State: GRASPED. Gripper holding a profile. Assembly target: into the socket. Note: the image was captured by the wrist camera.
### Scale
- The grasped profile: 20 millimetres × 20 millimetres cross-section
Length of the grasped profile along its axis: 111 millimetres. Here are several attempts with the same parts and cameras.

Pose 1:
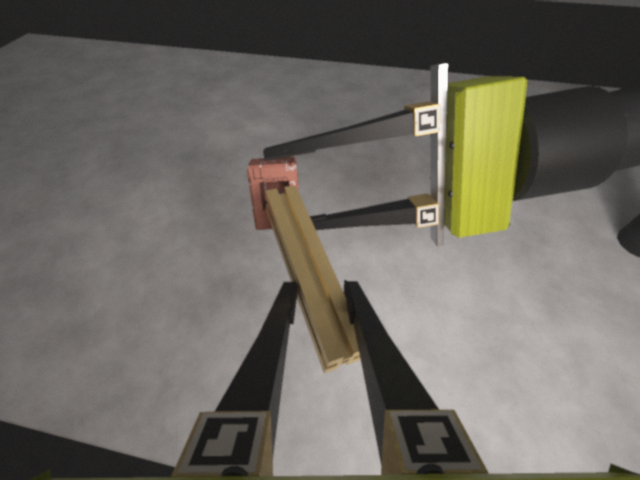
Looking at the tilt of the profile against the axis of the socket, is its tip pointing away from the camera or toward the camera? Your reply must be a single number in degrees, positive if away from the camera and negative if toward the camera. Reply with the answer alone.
-25

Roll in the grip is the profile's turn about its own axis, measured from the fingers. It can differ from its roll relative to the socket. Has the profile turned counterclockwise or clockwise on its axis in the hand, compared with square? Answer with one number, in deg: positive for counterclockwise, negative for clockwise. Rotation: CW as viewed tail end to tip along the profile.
-6

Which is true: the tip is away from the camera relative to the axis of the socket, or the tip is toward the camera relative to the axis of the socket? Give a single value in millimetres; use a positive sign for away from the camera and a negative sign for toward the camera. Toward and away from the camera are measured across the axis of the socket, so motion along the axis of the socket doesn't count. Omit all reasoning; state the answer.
-2.2

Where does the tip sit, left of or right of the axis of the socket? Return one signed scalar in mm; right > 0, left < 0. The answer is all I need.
3.4

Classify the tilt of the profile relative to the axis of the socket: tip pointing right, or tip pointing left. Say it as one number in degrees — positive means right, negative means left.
-22

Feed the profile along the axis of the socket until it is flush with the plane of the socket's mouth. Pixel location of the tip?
(281, 193)

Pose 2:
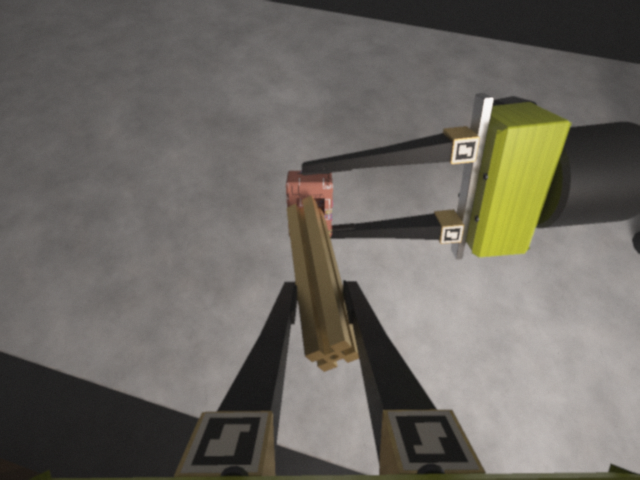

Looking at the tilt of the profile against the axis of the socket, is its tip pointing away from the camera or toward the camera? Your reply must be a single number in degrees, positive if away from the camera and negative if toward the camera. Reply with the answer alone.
-6

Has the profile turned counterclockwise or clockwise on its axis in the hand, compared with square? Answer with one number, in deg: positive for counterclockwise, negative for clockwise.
27

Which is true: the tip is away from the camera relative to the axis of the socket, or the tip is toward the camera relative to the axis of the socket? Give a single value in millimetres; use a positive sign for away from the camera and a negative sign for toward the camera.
-3.6

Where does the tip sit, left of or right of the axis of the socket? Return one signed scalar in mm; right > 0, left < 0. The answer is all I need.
-3.7

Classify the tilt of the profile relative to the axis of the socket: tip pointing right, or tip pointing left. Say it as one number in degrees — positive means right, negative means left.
-8

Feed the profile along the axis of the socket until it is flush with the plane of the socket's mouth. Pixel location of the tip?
(305, 205)

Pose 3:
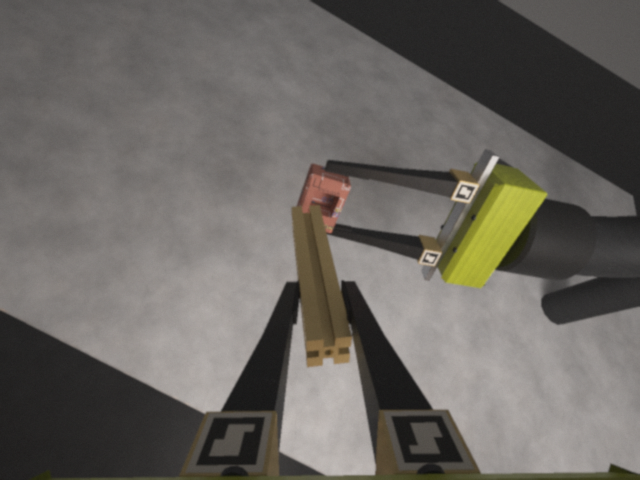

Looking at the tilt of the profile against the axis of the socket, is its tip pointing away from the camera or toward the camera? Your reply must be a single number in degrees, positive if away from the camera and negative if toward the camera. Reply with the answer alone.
-1

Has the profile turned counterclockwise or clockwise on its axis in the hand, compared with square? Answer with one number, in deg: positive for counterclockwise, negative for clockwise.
0

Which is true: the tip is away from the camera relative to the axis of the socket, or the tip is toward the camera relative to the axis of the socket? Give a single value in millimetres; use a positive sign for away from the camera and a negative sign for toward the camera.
-4.4

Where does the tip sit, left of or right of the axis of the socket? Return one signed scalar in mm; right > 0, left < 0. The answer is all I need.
-13.6

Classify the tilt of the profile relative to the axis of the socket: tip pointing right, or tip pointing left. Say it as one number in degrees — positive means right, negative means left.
-7

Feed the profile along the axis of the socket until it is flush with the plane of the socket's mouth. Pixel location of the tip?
(306, 199)

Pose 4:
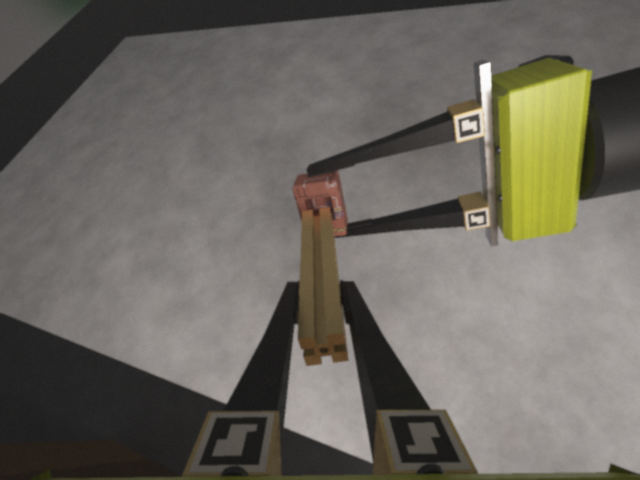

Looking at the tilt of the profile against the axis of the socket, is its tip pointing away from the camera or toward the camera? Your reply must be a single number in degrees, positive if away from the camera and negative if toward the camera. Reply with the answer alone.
3

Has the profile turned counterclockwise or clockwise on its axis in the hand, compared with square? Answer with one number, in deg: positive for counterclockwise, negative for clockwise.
10

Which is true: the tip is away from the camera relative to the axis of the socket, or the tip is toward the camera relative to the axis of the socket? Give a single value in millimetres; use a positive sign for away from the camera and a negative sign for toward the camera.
2.5

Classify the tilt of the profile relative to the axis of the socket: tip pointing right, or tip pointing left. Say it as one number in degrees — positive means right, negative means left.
-9

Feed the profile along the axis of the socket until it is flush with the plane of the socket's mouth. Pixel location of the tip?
(320, 212)

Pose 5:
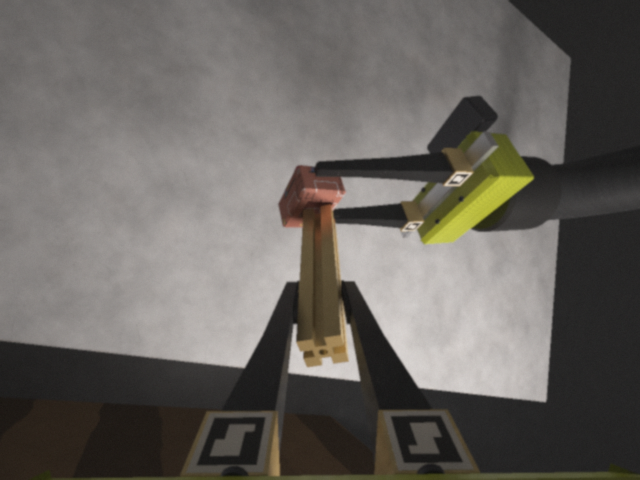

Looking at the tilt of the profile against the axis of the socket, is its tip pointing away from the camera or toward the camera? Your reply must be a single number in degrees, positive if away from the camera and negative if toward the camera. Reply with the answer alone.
28

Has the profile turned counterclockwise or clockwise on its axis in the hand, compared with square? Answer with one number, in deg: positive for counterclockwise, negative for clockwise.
13

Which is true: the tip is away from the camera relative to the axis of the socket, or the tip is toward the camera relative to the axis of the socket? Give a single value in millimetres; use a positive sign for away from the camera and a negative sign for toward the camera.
2.9

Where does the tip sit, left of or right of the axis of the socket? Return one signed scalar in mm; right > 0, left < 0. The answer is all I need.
1.4

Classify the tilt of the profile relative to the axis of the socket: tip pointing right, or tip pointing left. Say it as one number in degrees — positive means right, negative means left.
7

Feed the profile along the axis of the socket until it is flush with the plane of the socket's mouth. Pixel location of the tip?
(318, 211)

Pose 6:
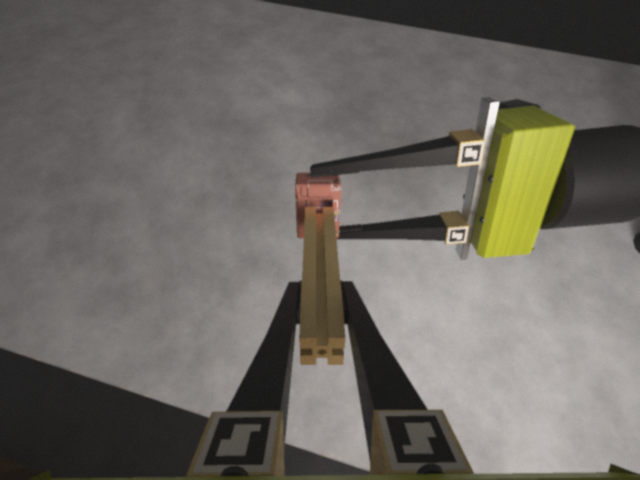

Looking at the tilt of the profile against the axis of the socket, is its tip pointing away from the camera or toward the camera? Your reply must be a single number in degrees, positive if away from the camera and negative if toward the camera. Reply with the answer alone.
0

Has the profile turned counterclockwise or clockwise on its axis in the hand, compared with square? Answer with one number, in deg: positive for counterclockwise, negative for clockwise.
0

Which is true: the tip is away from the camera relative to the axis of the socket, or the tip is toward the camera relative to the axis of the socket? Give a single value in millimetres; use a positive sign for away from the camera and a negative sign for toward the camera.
0.0

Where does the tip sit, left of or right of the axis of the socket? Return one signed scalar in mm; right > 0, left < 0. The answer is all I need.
0.0

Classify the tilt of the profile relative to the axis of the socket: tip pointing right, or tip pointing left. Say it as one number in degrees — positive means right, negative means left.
0

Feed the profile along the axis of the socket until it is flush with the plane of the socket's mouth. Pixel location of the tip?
(319, 211)

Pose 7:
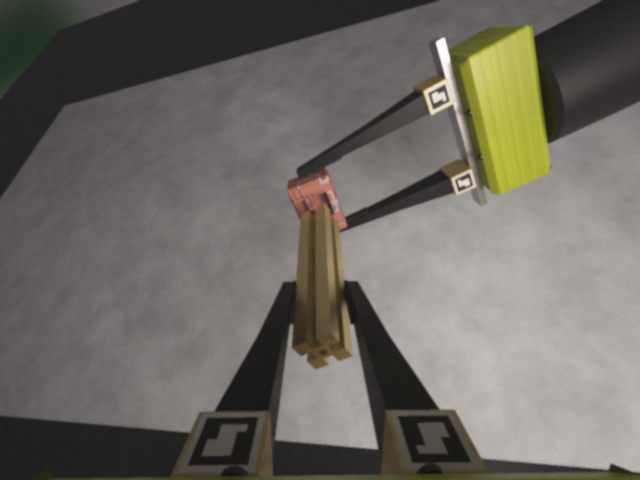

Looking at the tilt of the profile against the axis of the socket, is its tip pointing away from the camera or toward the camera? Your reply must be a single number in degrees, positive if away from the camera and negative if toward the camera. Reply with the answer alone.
-4

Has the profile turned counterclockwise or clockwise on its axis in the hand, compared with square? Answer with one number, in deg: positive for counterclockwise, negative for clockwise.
32

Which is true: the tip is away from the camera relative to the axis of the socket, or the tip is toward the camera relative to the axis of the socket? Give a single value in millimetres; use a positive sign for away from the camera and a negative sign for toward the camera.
0.0

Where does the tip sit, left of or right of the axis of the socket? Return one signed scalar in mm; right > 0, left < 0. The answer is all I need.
-0.2

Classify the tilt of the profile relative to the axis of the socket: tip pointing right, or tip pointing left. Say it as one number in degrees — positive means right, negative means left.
4

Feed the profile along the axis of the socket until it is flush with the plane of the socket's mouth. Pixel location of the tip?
(318, 207)

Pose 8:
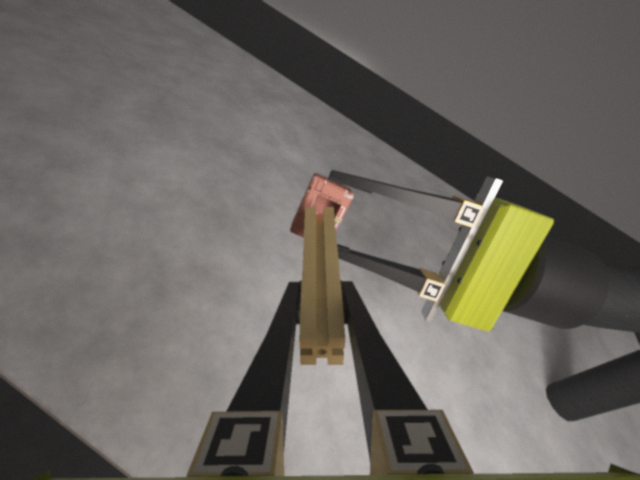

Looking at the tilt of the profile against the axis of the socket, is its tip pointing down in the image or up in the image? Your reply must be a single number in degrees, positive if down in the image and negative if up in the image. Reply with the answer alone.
-17

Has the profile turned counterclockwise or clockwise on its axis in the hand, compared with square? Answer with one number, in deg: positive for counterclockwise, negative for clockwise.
0

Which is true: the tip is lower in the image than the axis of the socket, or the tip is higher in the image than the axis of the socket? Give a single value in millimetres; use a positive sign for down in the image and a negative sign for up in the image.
2.3

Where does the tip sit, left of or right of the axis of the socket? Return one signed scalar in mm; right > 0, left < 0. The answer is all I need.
-3.2

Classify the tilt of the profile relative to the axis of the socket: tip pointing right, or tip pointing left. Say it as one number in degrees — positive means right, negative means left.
-1

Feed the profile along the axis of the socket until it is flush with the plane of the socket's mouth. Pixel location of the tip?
(319, 214)
